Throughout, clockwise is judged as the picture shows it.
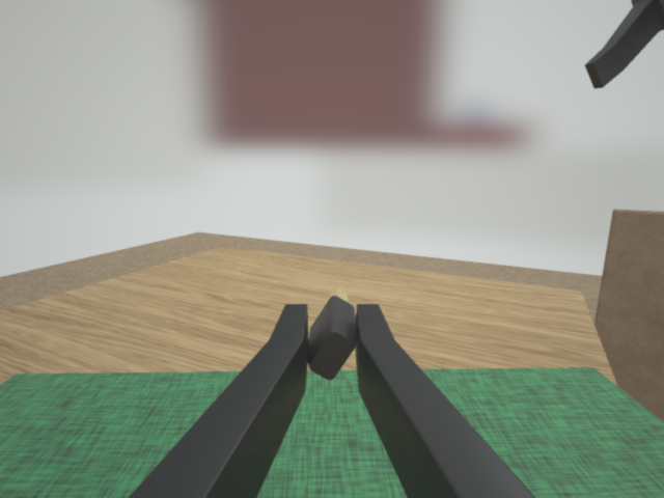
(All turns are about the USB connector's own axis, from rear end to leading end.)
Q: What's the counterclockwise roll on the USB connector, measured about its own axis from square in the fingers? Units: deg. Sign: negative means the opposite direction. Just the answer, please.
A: -31.7
